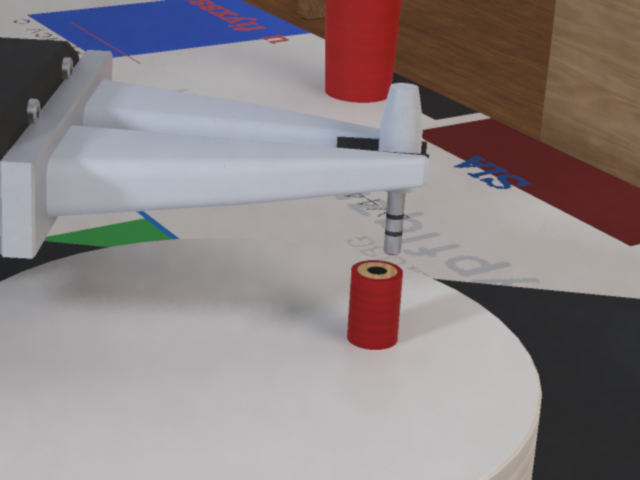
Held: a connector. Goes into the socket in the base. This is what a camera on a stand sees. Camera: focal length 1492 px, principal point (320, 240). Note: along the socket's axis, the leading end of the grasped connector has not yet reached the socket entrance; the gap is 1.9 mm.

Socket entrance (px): (377, 270)
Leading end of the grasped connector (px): (392, 253)
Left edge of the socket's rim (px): (366, 269)
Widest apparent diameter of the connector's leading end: 12 px
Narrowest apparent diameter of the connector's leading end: 4 px
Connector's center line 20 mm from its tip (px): (399, 157)
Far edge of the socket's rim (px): (377, 266)
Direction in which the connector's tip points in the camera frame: [-0.05, 0.94, 0.34]
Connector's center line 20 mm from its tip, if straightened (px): (399, 159)
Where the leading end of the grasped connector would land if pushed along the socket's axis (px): (391, 261)
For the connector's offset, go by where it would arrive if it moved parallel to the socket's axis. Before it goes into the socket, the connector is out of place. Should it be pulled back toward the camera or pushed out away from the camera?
Pulled back
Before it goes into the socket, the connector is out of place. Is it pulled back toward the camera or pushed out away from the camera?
Pushed out
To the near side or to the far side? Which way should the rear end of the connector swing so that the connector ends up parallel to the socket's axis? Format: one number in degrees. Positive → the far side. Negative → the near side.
-4
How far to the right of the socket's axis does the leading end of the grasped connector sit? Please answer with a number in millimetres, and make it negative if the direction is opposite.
2.7
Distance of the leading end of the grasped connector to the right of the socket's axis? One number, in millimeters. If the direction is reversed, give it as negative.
2.7
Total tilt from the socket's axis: 4°
